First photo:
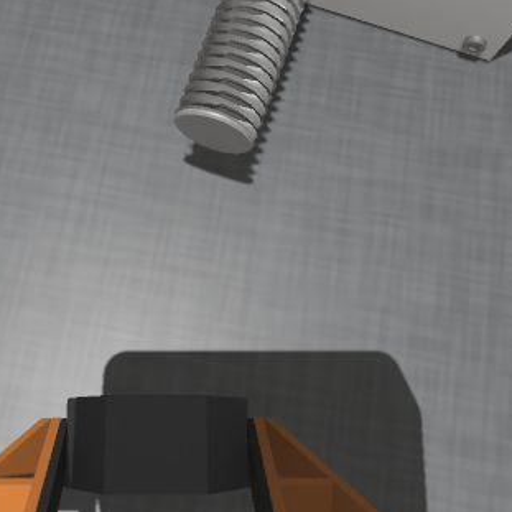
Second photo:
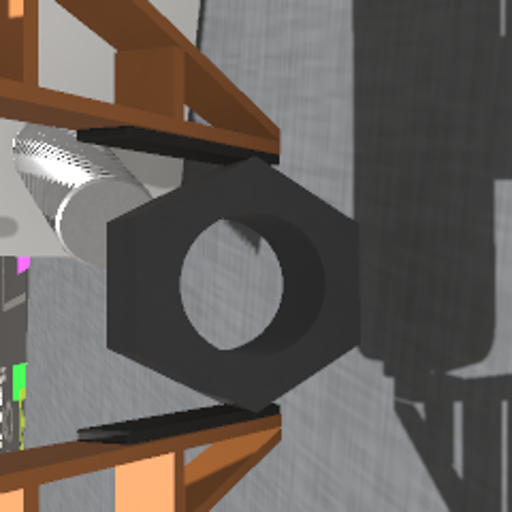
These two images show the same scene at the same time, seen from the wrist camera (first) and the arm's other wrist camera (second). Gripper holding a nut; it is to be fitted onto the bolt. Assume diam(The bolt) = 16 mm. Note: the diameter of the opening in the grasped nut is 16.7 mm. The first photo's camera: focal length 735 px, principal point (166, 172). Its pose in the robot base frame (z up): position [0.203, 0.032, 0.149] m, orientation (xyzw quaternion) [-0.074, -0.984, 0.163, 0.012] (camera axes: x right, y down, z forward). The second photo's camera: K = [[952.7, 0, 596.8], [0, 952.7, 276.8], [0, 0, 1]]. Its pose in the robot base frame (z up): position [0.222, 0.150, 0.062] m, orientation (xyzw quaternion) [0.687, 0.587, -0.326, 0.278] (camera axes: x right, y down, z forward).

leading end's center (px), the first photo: (157, 397)
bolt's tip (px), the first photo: (212, 134)
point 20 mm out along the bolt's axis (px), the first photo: (174, 235)
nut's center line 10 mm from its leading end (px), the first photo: (157, 462)
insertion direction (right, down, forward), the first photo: [0.35, -0.89, 0.30]
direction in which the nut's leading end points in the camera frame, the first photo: [0.00, -0.95, 0.32]
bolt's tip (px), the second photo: (110, 224)
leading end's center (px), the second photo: (217, 284)
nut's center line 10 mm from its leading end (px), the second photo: (245, 284)
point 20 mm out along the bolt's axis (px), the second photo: (141, 264)
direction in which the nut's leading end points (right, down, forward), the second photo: [-0.63, 0.01, 0.77]
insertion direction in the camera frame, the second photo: [-0.60, -0.34, 0.73]
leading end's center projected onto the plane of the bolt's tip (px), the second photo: (130, 186)
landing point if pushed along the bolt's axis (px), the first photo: (245, 151)
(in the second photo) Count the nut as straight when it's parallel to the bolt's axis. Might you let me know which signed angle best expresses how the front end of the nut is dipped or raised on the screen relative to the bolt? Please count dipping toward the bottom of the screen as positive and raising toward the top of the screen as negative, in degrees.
+19°
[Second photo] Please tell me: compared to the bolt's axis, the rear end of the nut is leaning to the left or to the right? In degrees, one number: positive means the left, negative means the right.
-5
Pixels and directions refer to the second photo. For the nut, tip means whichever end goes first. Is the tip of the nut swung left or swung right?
It's swung left.
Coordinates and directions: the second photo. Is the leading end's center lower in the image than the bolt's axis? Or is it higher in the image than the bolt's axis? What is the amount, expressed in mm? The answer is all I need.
higher, 5.6 mm
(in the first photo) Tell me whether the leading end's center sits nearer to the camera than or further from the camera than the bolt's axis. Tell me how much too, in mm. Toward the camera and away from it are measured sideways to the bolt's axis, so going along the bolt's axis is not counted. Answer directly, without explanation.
further, 2.2 mm
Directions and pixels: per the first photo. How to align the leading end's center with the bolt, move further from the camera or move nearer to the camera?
nearer
